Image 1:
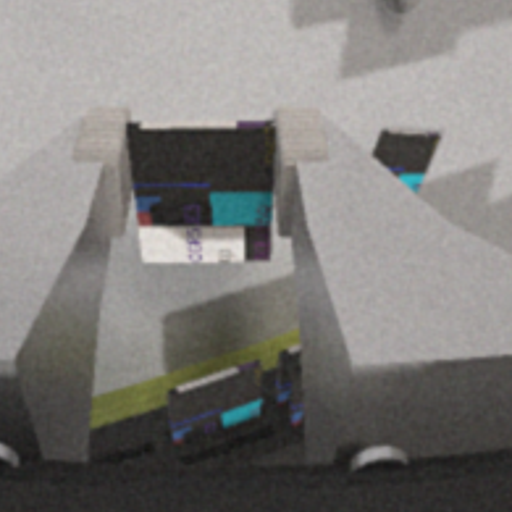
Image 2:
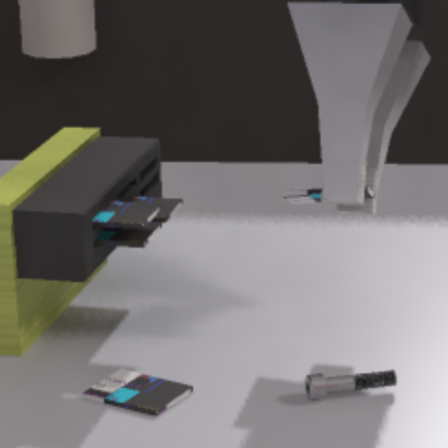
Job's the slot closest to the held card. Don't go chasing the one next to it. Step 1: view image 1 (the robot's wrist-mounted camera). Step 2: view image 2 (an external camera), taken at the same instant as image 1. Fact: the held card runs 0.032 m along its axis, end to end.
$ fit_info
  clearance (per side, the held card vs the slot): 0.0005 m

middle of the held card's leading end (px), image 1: (206, 258)
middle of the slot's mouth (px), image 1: (228, 445)
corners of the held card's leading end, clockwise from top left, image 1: (144, 254), (270, 253), (270, 261), (143, 262)
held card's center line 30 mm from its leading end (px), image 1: (200, 134)
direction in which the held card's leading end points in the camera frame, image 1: [0.02, 0.80, 0.60]
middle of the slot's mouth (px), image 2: (127, 190)
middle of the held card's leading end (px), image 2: (287, 197)
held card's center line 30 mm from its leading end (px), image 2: (365, 192)
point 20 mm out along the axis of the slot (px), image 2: (175, 192)
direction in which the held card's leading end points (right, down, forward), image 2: [-0.96, 0.04, 0.28]
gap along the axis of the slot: 63 mm
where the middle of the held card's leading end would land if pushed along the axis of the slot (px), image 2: (130, 190)
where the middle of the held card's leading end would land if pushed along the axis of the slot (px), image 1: (210, 447)

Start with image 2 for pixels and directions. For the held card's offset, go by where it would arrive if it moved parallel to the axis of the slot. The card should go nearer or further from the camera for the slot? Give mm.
Nearer, 4 mm.

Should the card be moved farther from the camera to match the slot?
No

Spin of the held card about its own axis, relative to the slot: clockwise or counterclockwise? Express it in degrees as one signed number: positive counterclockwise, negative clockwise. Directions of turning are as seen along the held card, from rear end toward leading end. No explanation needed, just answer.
-25

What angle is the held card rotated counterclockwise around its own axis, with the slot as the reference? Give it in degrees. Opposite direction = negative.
-25

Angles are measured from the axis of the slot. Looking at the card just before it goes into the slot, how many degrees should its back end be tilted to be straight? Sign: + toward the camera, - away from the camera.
+2°

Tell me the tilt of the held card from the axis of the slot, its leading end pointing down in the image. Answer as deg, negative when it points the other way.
7

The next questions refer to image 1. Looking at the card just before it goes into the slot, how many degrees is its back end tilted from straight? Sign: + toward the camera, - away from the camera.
+7°

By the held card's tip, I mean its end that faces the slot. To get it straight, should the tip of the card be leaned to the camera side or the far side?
Lean it 7° to the camera side.
